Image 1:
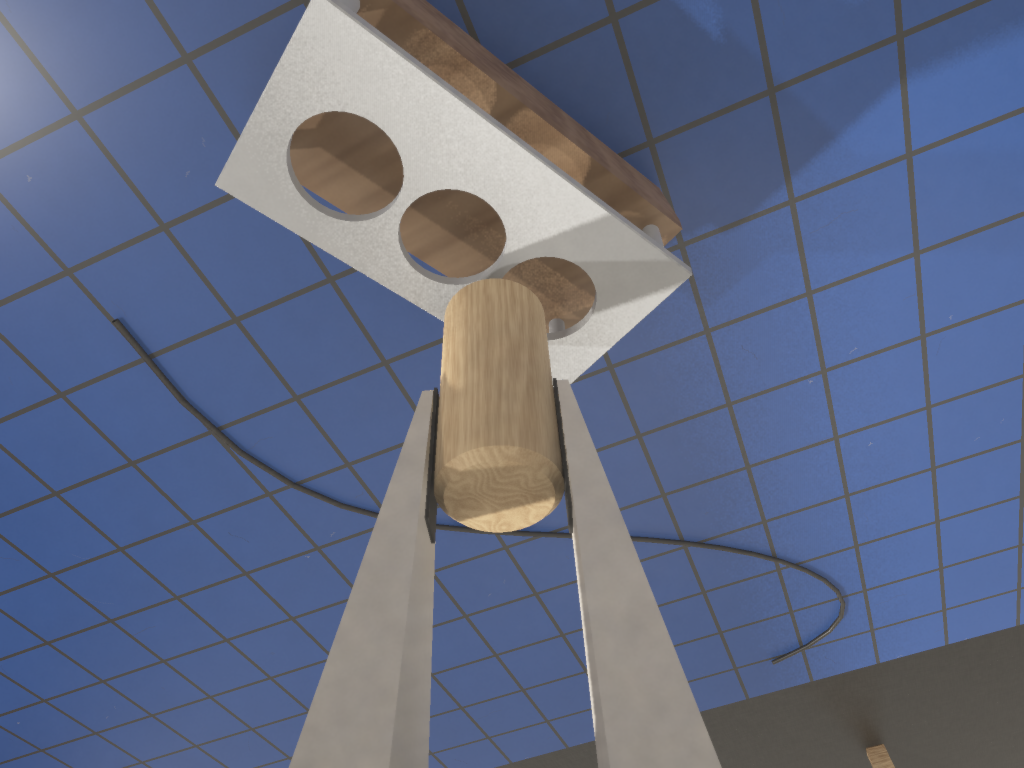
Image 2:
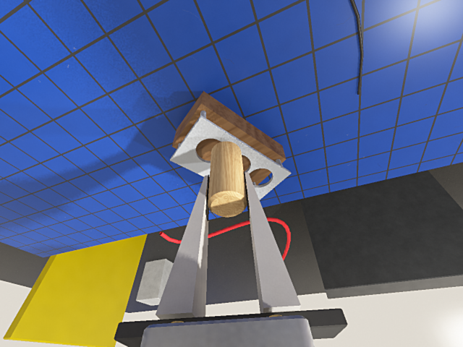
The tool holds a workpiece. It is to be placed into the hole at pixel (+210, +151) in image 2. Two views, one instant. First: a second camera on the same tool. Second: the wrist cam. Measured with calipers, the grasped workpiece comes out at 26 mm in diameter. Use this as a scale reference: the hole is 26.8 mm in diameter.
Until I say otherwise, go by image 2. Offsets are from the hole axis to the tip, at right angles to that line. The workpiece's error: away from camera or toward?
Toward the camera.

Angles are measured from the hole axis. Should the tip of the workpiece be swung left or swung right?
It should be swung left.

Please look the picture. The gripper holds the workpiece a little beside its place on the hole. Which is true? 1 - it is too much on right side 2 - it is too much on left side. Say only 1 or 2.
1

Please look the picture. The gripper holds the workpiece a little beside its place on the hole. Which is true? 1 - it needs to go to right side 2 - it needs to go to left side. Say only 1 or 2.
2

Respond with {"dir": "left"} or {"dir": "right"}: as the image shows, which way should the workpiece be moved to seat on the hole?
{"dir": "left"}
